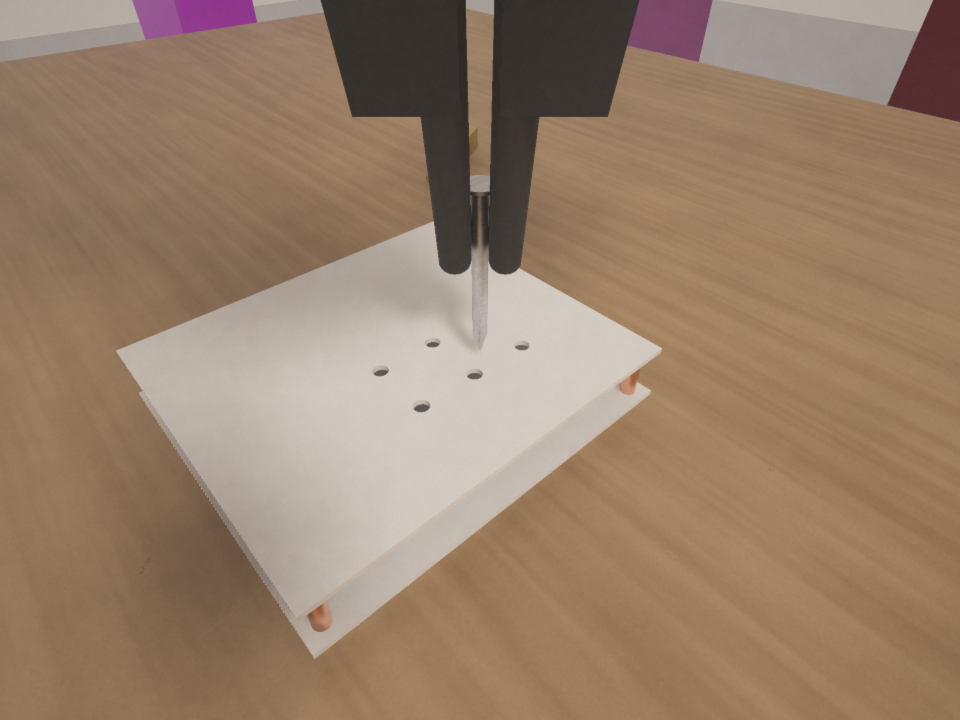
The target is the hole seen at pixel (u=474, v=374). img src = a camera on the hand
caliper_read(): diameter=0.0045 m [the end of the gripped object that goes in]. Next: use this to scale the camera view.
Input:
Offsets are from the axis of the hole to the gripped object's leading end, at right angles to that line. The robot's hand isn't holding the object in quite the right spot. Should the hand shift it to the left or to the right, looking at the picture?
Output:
It should shift it to the left.

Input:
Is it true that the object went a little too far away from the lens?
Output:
Yes

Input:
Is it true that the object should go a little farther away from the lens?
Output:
No

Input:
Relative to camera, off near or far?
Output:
Far
